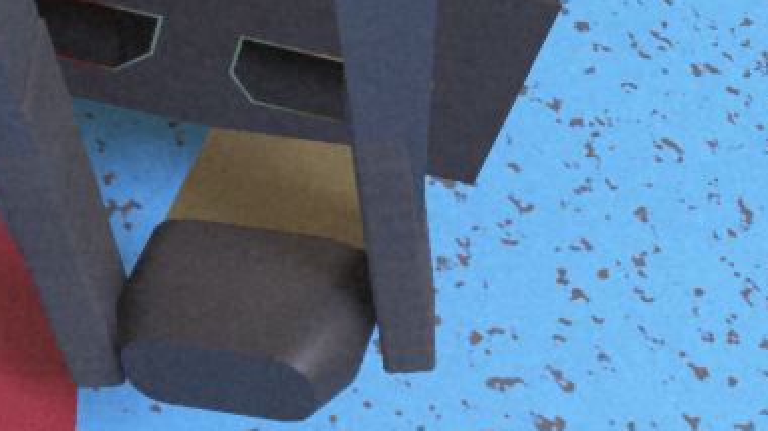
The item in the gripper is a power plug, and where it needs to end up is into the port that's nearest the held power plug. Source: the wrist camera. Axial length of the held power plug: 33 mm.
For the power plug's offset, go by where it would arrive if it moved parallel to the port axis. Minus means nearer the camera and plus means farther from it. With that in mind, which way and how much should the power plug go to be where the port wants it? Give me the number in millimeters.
+0.8 mm
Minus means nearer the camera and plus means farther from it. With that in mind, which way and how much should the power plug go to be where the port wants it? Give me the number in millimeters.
+0.8 mm
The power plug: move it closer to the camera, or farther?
Farther
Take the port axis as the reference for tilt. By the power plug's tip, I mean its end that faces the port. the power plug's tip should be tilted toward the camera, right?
yes
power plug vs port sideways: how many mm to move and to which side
1.5 mm, right
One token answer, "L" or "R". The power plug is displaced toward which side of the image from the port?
L
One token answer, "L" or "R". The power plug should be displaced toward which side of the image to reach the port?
R
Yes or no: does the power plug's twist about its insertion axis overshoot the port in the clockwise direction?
No
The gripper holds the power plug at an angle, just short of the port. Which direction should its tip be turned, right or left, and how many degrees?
Left, 14.9 degrees
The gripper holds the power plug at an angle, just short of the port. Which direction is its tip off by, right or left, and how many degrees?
Right, 14.9 degrees
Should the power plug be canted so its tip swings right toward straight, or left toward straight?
Left
